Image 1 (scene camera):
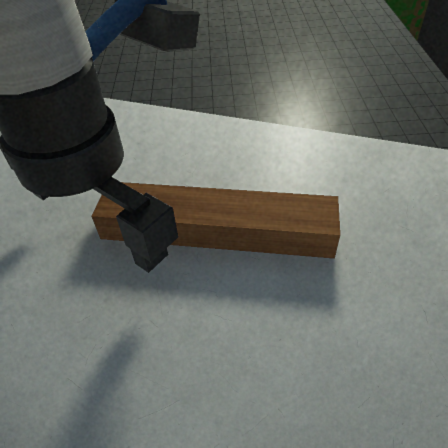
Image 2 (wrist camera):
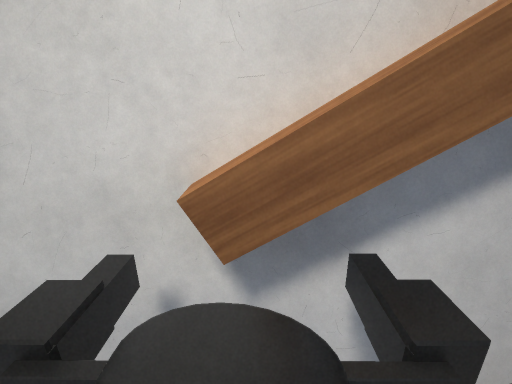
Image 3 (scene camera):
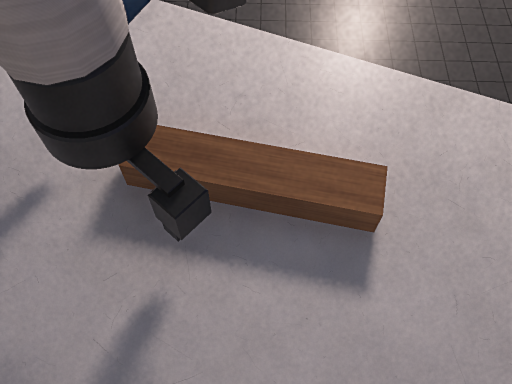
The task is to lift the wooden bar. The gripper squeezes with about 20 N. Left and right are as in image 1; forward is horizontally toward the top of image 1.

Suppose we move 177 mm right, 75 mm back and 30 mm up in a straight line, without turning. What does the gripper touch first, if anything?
Nothing
